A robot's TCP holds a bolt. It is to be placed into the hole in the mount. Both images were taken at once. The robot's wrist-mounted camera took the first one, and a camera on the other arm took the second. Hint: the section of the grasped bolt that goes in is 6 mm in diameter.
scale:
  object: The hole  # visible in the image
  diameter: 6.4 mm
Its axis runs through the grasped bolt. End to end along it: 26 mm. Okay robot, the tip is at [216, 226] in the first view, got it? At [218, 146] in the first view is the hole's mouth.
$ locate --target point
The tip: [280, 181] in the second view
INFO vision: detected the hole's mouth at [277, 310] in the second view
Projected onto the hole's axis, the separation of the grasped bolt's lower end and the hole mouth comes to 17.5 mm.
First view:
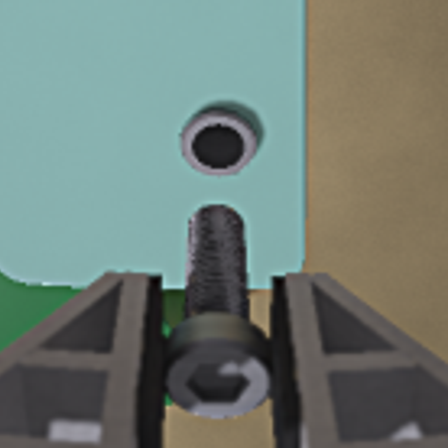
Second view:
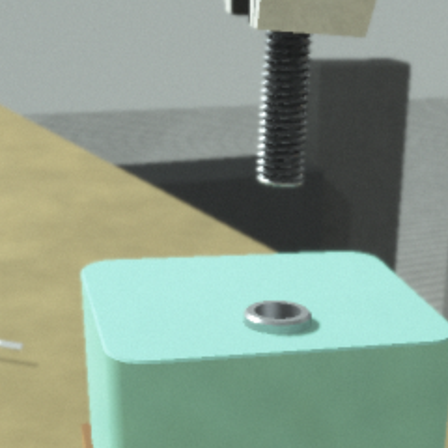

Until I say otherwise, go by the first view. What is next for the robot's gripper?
It's lined up and straight, so slide it straight in.
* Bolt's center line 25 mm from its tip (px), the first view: [217, 376]
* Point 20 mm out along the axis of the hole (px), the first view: [216, 238]
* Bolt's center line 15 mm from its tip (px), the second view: [287, 57]
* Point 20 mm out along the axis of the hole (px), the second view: [281, 161]
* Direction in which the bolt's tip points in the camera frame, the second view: [-0.11, 0.89, 0.44]
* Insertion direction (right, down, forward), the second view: [-0.07, 0.89, 0.44]
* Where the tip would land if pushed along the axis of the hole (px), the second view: [277, 310]
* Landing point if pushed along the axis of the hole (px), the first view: [217, 147]
